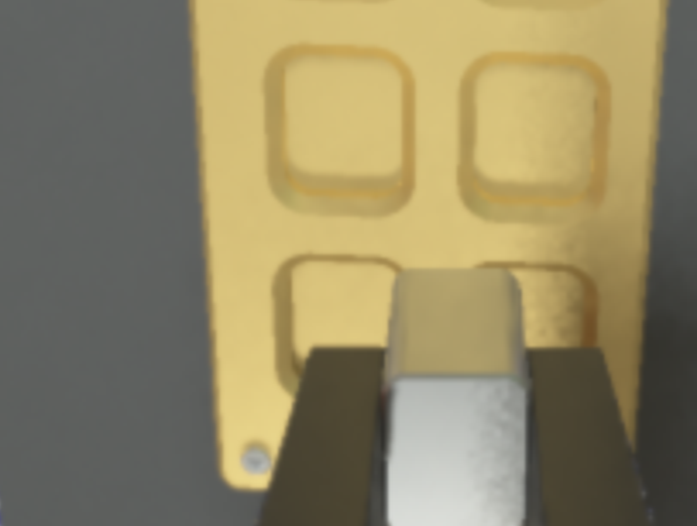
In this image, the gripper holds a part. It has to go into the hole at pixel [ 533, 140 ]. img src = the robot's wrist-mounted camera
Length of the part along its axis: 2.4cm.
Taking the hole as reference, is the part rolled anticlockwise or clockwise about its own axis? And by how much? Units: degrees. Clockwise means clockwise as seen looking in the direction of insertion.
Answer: Anticlockwise, 1°

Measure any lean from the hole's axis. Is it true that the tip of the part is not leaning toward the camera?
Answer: Yes

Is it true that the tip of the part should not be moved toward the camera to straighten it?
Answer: No

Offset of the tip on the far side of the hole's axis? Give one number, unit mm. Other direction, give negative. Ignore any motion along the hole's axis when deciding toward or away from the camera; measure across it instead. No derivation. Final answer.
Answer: 8

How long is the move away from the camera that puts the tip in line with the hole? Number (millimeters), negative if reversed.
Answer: -8
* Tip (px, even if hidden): [456, 341]
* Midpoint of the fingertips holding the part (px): [456, 406]
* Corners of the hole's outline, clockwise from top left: [474, 65], [597, 70], [589, 212], [471, 207]
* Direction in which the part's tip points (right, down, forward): [-0.04, -0.42, 0.90]
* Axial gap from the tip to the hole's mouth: 40 mm
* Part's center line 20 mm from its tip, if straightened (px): [442, 441]
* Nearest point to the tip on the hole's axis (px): [526, 273]
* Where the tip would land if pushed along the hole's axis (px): [476, 197]
